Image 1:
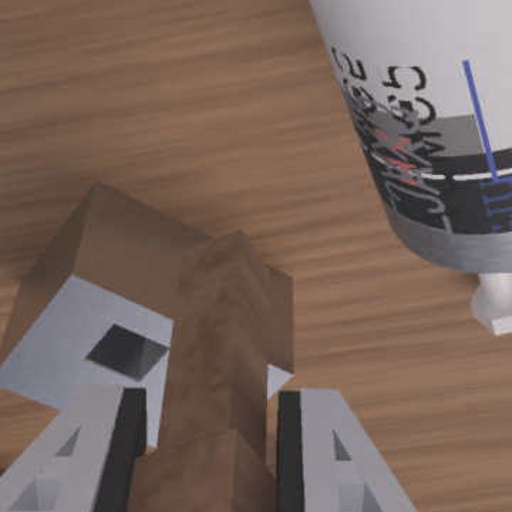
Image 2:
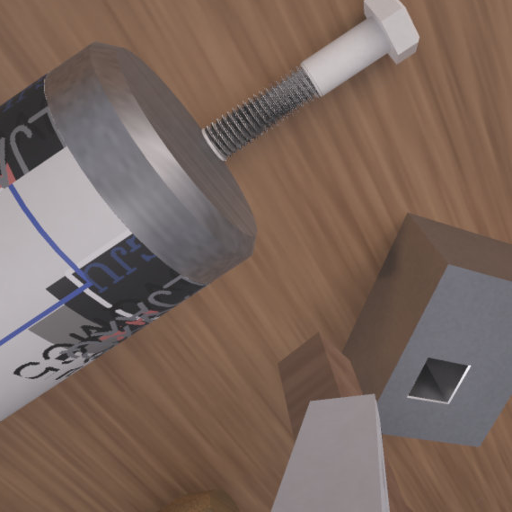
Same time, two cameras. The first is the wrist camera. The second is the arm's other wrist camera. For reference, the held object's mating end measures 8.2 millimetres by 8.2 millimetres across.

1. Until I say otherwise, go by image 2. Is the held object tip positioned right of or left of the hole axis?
left
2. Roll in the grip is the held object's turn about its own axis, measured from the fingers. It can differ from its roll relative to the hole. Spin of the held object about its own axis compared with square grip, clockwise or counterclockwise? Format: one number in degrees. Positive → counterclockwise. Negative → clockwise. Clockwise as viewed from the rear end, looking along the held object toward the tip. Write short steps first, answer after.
Across its tip, its midline runs from (293, 376) to (334, 345)
Square in the fingers, that would run from (288, 368) to (339, 353)
So it's rolled about 27° counterclockwise
Answer: 27
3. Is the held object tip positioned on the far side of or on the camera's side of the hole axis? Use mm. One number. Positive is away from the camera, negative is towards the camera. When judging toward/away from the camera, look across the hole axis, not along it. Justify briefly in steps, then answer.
Image 2: tip at (314, 361), hole at (438, 381)
Image 1: tip at (227, 259), hole at (126, 353)
Let g be the gap along the axis, d the offset away from image 2's camera, and s the offset to the right in image 2
s ≈ -17.6 mm
In image 2 it looks -12.0 mm out along the axis: 0.72 g + 0.69 d + 0.08 s = -12.0
In image 1 it looks 10.3 mm across the axis (right is positive): -0.94 d + 0.35 s = 10.3
Solving: g = 2.1 mm, d = -17.5 mm
Answer: -17.5
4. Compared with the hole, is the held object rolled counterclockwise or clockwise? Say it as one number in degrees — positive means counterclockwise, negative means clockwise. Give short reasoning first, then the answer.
Across its tip, its midline runs from (293, 376) to (334, 345)
Matched to the hole, that would run from (304, 381) to (323, 340)
So it's rolled about 31° clockwise
Answer: -31
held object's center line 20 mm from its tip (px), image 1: (217, 383)
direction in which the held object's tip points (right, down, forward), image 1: [-0.03, -0.61, 0.79]
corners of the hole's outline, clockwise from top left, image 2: (428, 358), (469, 366), (448, 403), (408, 396)
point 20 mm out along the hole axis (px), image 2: (487, 468)
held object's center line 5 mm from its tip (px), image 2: (320, 381)
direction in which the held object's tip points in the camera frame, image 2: [-0.25, -0.47, 0.85]
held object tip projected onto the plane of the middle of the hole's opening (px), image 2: (311, 353)
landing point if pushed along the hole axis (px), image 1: (228, 248)
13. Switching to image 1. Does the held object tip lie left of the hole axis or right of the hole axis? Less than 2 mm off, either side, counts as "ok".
right
